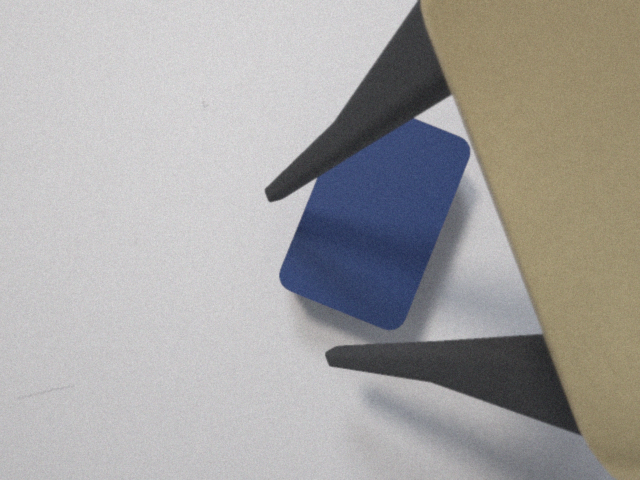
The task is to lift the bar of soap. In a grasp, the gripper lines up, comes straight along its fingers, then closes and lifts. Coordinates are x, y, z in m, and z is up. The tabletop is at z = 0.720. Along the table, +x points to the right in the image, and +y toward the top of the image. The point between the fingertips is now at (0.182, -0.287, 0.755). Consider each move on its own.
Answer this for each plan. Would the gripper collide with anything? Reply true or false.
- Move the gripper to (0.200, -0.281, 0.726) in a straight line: true
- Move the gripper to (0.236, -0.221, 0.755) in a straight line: false
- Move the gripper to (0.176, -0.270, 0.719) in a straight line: true
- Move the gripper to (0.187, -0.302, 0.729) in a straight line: true
